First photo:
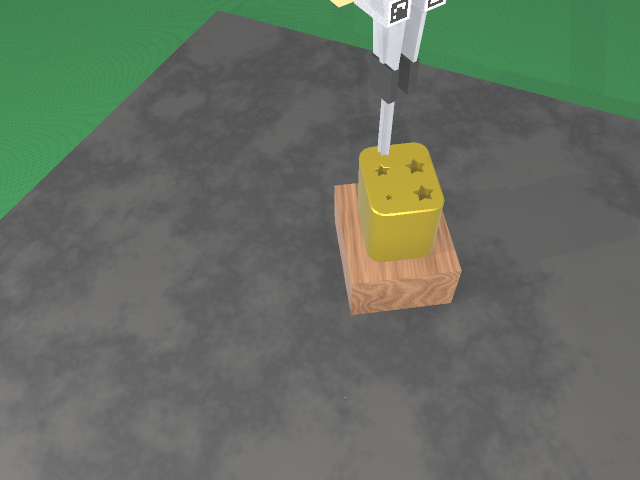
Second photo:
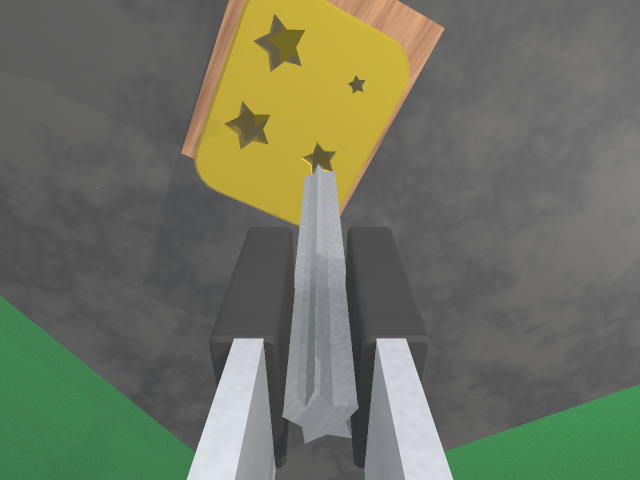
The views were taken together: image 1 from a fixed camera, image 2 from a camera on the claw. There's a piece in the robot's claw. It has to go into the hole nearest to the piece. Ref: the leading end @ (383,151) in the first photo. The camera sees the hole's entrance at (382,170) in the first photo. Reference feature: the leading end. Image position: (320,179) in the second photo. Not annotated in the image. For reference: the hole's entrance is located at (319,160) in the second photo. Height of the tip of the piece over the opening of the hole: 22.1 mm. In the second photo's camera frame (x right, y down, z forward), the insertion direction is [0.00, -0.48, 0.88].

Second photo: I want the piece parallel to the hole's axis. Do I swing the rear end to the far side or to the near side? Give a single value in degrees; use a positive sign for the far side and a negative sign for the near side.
0

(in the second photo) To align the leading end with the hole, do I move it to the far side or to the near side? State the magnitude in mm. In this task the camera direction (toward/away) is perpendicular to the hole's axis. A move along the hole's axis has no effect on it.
Far side, 0.5 mm

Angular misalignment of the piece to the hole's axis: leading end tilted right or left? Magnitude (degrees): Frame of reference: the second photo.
0 degrees

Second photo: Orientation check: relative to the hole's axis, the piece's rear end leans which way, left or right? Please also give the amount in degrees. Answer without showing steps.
0 degrees

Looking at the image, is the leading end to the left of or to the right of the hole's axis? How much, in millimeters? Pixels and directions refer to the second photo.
Right, 0.3 mm
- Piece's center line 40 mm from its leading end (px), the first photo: (387,112)
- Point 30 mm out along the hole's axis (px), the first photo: (384,143)
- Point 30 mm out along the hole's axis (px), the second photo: (319,189)
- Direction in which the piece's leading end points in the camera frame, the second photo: [0.00, -0.47, 0.88]
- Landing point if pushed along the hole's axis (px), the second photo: (320,159)
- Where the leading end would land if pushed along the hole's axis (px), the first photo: (382,170)
